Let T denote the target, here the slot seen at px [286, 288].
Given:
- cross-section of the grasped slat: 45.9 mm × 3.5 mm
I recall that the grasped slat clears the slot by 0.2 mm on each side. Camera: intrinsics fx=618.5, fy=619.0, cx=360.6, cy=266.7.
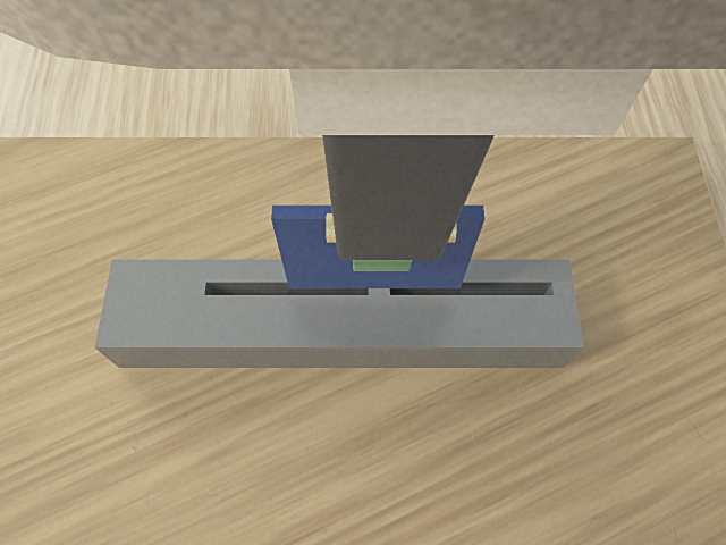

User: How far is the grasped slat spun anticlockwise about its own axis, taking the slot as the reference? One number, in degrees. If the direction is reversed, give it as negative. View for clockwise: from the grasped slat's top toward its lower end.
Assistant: 0

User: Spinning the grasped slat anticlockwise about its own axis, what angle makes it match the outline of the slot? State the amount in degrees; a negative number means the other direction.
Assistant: 0

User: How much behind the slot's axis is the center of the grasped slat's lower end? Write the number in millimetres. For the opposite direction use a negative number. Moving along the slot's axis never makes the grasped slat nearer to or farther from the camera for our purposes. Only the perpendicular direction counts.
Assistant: -5.1

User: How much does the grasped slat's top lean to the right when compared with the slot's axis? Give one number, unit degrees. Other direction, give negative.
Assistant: 0

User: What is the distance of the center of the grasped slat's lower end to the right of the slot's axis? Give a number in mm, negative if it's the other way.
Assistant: 24.3

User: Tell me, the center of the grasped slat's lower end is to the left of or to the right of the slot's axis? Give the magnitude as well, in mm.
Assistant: Right, 24.3 mm
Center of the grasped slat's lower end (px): [374, 282]
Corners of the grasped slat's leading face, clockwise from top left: [289, 276], [459, 276], [460, 288], [289, 288]
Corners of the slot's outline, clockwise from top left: [205, 282], [368, 282], [368, 295], [204, 295]
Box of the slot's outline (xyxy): [204, 282, 368, 295]
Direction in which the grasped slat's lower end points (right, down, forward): [0.00, 0.44, 0.90]
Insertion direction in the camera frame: [0.00, 0.44, 0.90]
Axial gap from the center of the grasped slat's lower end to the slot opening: 8.6 mm
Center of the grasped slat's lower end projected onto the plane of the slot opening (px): [373, 295]
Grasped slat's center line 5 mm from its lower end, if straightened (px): [374, 274]
